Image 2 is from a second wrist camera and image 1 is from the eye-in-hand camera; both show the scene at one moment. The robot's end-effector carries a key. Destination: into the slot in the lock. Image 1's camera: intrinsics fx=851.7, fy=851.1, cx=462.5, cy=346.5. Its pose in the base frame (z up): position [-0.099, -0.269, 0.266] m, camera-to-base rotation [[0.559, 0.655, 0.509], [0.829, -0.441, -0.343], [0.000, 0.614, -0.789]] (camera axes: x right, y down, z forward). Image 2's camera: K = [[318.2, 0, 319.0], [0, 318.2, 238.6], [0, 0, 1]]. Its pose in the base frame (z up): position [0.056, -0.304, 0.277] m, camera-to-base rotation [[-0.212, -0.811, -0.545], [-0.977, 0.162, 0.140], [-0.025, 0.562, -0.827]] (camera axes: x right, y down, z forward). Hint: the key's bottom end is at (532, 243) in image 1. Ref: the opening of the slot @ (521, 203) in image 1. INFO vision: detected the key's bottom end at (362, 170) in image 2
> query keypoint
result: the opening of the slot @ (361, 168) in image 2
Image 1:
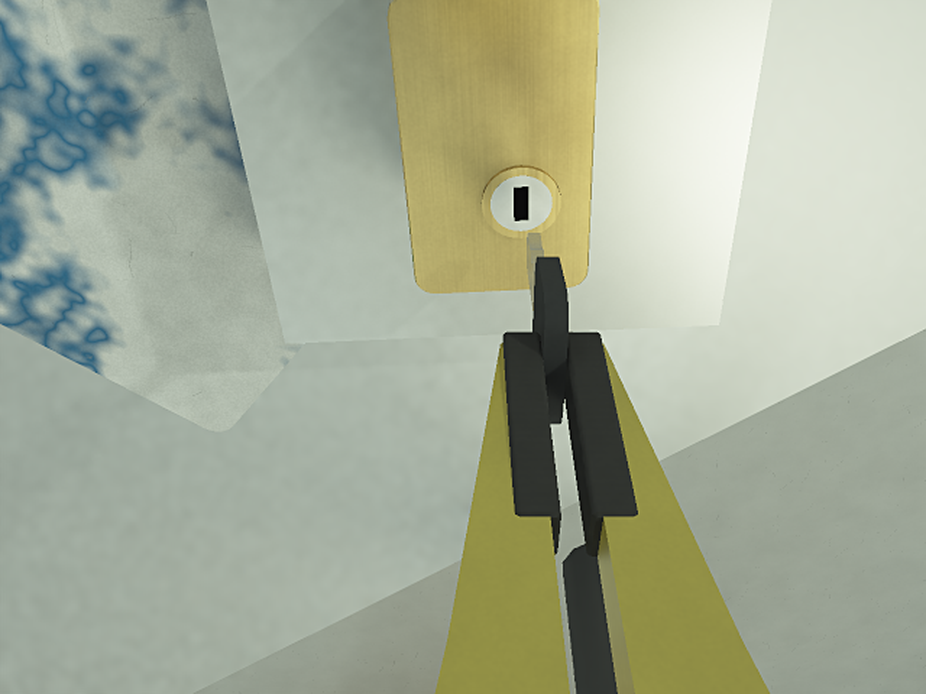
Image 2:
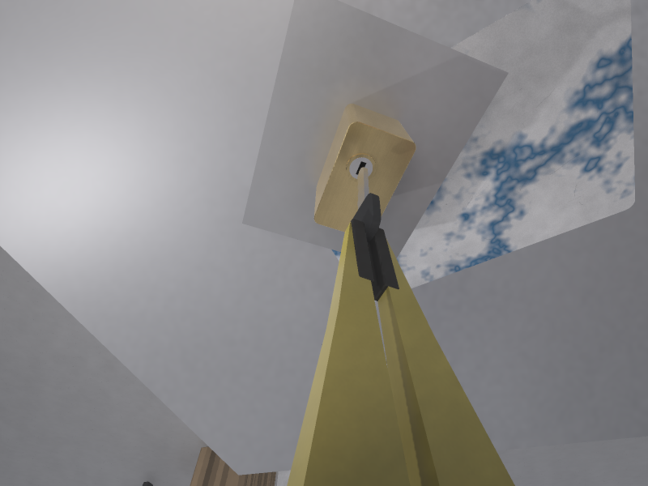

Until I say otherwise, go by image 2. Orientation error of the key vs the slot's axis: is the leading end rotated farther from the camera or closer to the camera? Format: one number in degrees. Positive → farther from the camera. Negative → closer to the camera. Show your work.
Leading end at (362, 170)
30 mm back along its center line: (363, 204)
If it were straight, that would be at (367, 195)
The difference has a component of 8.6 px farther from the camera
At about 1.87 px/mm, that's 8.6 / 1.87 = 4.6 mm
Its tail end leans asin(4.6 / 30) = 9° that way, so its leading end points closer to the camera
Answer: -9
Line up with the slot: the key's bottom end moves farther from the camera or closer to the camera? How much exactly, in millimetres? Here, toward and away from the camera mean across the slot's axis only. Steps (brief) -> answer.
Image 2: leading end at (362, 170), slot at (361, 168)
Image 1: leading end at (532, 243), slot at (521, 203)
Let g be the gap along the axis, d the offset away from image 2's camera, and s the offset to the right in image 2
s ≈ 0.4 mm
In image 2 it looks 1.1 mm out along the axis: 0.38 g + 0.92 d = 1.1
In image 1 it looks 8.6 mm out along the axis: 0.48 g - 0.76 d + 0.43 s = 8.6
Solving: g = 11.8 mm, d = -3.7 mm
Answer: 3.7 mm farther
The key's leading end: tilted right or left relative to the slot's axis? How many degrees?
6 degrees right
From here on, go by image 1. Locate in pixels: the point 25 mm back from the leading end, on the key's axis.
(540, 291)
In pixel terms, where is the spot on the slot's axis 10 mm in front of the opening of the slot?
(523, 226)
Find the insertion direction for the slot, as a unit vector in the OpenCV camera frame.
[0.00, -0.61, 0.79]
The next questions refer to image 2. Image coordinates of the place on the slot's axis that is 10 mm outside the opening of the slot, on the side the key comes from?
(362, 175)
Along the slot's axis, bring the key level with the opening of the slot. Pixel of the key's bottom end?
(360, 162)
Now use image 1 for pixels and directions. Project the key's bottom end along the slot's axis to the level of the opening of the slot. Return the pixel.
(529, 216)
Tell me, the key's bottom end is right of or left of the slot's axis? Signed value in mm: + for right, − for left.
1.4
